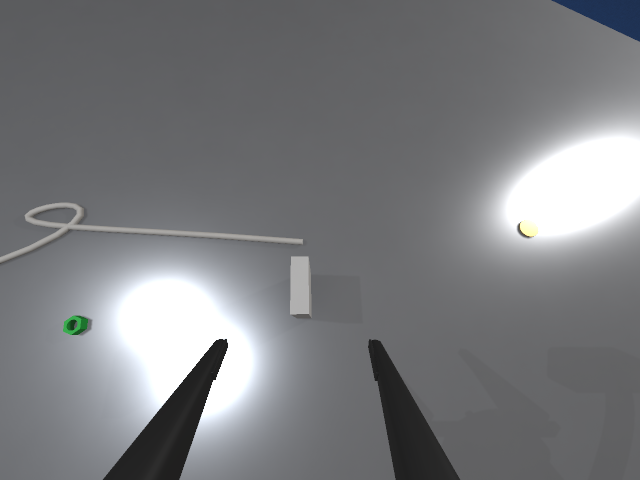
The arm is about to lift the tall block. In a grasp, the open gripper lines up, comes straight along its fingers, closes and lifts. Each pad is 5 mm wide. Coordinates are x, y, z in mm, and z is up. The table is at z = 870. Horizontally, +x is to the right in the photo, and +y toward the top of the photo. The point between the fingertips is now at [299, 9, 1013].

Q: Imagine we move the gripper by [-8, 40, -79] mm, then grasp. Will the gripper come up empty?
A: No
